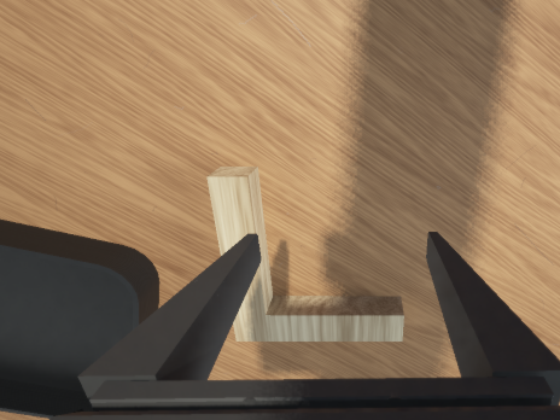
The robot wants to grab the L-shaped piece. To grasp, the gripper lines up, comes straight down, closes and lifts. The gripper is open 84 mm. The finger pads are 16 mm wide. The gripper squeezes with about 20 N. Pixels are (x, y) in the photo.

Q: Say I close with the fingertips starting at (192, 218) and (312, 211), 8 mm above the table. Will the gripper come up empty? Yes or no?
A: No
